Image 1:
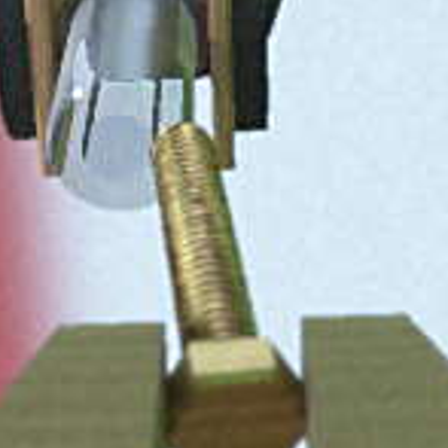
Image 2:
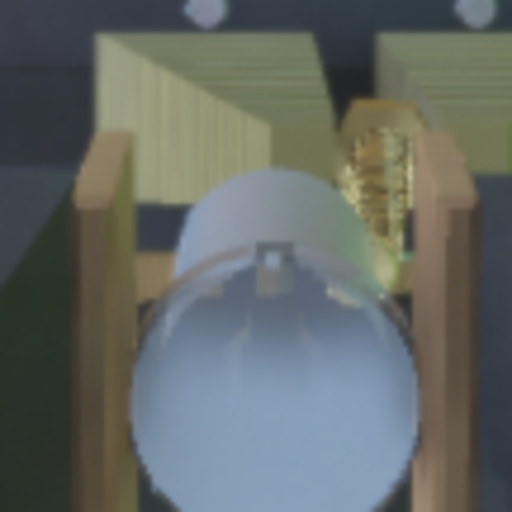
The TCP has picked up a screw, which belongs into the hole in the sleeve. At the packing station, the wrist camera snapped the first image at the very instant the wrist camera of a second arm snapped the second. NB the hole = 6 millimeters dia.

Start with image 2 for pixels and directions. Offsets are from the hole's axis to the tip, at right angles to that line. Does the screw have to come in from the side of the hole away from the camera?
Yes
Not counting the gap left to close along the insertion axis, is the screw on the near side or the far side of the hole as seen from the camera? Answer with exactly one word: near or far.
far
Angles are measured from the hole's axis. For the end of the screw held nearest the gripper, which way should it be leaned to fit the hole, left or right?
left
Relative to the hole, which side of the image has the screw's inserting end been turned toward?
Left
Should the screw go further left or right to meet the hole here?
left
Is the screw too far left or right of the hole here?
right
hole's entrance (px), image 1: [119, 149]
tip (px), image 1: [183, 149]
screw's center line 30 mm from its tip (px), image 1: [226, 378]
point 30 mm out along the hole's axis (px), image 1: [95, 371]
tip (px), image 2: [357, 270]
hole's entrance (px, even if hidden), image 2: [274, 262]
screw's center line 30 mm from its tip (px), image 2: [381, 163]
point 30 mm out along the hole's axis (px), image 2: [274, 156]
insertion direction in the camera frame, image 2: [0.00, 0.11, -0.99]
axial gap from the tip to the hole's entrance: 3 mm
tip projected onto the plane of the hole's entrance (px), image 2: [359, 283]
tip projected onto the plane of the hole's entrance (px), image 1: [183, 132]
